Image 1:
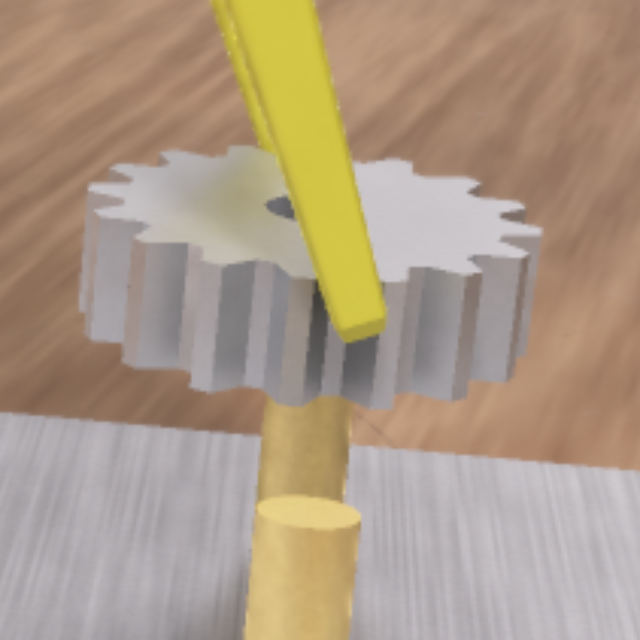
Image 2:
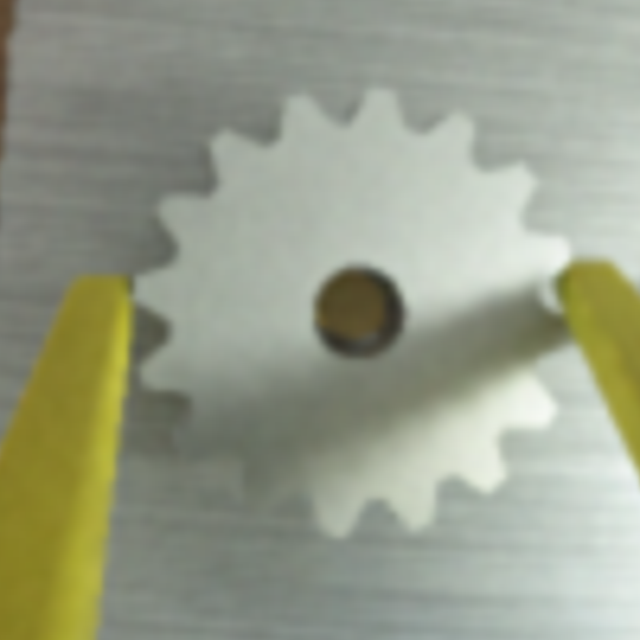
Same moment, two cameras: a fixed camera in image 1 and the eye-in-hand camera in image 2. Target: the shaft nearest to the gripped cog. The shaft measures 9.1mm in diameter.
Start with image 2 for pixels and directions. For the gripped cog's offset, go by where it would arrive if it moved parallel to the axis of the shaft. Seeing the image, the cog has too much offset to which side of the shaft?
The left

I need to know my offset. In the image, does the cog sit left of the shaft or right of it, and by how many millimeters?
Left of it, 2 mm

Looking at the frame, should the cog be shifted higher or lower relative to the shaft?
Higher

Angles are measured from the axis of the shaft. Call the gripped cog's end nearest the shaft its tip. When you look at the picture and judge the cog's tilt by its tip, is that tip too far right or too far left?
The tip is too far left.

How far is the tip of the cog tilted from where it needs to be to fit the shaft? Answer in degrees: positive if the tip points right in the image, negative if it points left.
-5°

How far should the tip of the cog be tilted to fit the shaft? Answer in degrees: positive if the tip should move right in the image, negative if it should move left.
+5°
